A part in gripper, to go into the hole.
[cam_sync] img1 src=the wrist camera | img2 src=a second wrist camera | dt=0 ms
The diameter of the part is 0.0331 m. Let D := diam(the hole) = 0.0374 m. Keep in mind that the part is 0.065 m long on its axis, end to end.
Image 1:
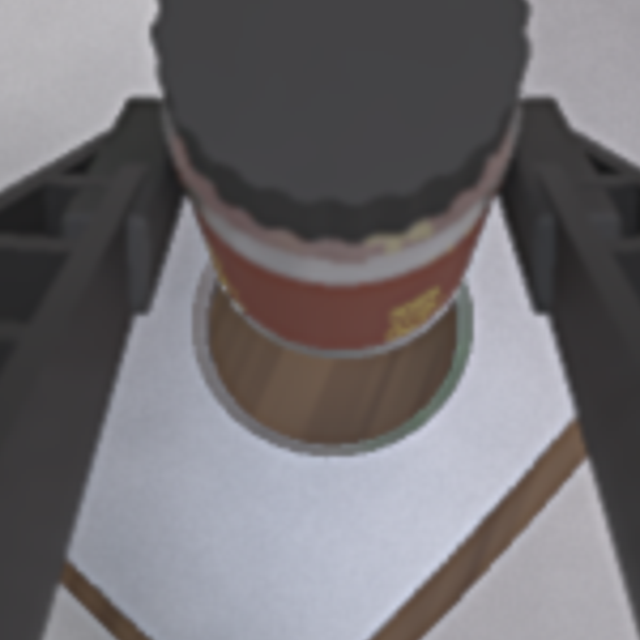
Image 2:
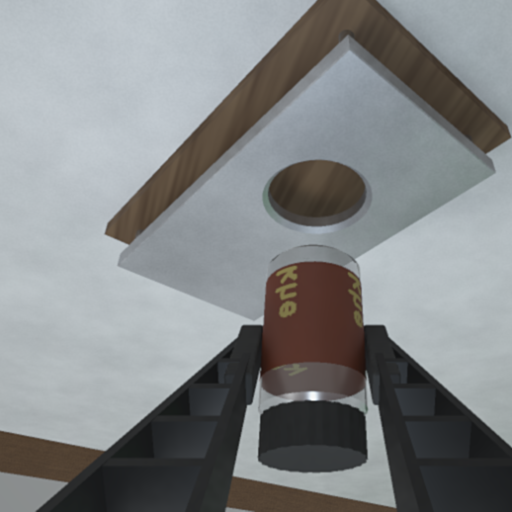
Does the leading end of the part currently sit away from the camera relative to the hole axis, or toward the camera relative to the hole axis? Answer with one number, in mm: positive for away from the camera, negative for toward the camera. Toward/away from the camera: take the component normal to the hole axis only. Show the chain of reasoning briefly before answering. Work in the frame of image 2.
Leading end at (313, 268), hole at (317, 199)
Gap along the axis ≈ 27.1 mm
Pushed straight in, it lands at (312, 210)
Its miss has a component of 10.8 px away from the camera
Scale that way ≈ 1.74 px/mm
Offset = 10.8 / 1.74 = 6.2 mm
Answer: 6.2
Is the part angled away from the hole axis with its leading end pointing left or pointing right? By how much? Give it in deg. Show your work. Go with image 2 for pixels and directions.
Leading end at (313, 268)
50 mm back along its center line: (312, 407)
If it were straight, that would be at (315, 405)
The difference has a component of 3.0 px left
At about 3.33 px/mm, that's 3.0 / 3.33 = 0.9 mm
Its back end leans asin(0.9 / 50) = 1° that way, so its leading end points right
Answer: right, 1°
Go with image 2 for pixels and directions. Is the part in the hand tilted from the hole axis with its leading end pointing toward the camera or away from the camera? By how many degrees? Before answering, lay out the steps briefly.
If it were straight, the part would be seen about 55° from end-on
It's seen about 57° from end-on
Its back end leans 57 - 55 = 2° away from the camera, so its leading end points toward the camera
Answer: toward, 2°
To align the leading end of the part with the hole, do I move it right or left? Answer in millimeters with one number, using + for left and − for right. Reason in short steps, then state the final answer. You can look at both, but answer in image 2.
Leading end at (313, 268), hole at (317, 199)
Gap along the axis ≈ 27.1 mm
Pushed straight in, it lands at (312, 210)
Its miss has a component of 4.9 px left
Scale that way ≈ 2.62 px/mm
Offset = 4.9 / 2.62 = 1.9 mm
Answer: -1.9
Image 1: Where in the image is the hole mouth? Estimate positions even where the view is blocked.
(332, 321)
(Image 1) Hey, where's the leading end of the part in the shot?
(341, 237)
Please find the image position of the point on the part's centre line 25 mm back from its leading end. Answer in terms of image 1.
(341, 177)
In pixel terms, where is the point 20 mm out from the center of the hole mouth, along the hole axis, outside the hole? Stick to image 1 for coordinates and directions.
(328, 295)
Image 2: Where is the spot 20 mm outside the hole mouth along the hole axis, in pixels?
(318, 241)
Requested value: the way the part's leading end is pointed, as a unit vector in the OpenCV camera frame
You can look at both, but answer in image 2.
[0.00, -0.81, 0.58]
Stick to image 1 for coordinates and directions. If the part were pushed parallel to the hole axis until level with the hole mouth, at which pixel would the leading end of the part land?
(344, 280)
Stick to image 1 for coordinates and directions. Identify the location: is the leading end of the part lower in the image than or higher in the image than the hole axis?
higher
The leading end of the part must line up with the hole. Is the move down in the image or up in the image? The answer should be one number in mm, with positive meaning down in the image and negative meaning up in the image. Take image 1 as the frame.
6.3
